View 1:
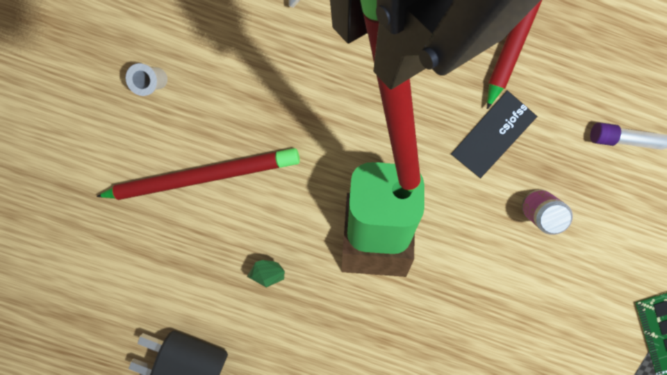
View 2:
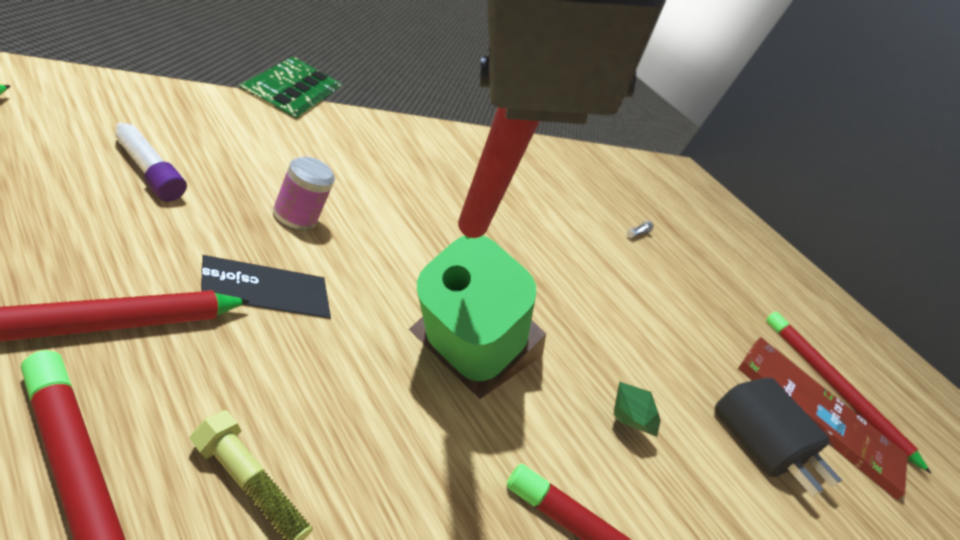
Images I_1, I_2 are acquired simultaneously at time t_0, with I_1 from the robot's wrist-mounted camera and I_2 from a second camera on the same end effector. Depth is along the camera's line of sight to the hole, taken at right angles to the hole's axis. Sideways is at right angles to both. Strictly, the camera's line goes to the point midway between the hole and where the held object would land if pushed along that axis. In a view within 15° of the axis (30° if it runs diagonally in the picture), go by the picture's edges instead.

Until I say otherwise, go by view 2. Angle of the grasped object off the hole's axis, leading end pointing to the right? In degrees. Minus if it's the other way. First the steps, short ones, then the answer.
Leading end at (467, 237)
50 mm back along its center line: (492, 177)
If it were straight, that would be at (463, 155)
The difference has a component of 27.2 px to the right
At about 3.6 px/mm, that's 27.2 / 3.6 = 7.6 mm
Its tail end leans asin(7.6 / 50) = 9° that way, so its leading end points to the left
Answer: -9

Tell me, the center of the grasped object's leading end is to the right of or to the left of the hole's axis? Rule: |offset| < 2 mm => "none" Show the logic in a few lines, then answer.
Leading end at (467, 237), hole at (456, 278)
Gap along the axis ≈ 16.9 mm
Pushed straight in, it lands at (468, 259)
Its miss has a component of 12.9 px to the right
Scale that way ≈ 2.73 px/mm
Offset = 12.9 / 2.73 = 4.7 mm
Answer: right

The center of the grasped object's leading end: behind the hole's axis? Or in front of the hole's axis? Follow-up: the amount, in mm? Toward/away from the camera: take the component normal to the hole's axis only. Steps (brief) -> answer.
View 2: leading end at (467, 237), hole at (456, 278)
View 1: leading end at (411, 191), hole at (402, 190)
Let g be the gap along the axis, d the offset away from view 2's camera, and s the offset to the right in view 2
s ≈ 4.7 mm
In view 2 it looks 13.6 mm out along the axis: 0.41 g + 0.91 d - 0.02 s = 13.6
In view 1 it looks 0.6 mm out along the axis: 0.43 g - 0.4 d - 0.81 s = 0.6
Solving: g = 17.1 mm, d = 7.4 mm
Answer: behind, 7.4 mm

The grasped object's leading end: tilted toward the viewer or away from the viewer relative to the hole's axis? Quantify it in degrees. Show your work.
Leading end at (467, 237)
50 mm back along its center line: (492, 177)
If it were straight, that would be at (463, 155)
The difference has a component of 21.5 px toward the viewer
At about 3.04 px/mm, that's 21.5 / 3.04 = 7.1 mm
Its tail end leans asin(7.1 / 50) = 8° that way, so its leading end points away from the viewer
Answer: away, 8°
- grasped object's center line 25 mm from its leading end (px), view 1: (407, 169)
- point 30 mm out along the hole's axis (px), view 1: (410, 163)
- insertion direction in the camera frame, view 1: [0.00, 0.41, 0.91]
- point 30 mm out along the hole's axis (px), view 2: (453, 240)
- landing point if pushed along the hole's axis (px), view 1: (406, 205)
